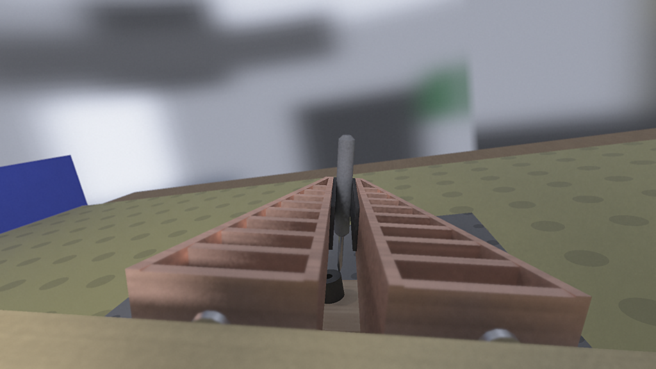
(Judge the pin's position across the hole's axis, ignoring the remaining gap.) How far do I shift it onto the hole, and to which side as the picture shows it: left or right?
5.4 mm to the left

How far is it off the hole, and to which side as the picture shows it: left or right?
5.4 mm to the right

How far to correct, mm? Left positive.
5.4 mm

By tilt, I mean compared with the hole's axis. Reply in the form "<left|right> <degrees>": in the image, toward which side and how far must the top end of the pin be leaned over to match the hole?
left 11

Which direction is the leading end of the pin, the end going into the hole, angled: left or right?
left

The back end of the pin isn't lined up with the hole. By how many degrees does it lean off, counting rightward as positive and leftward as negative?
+11°

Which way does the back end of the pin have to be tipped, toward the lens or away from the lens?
Away from the lens
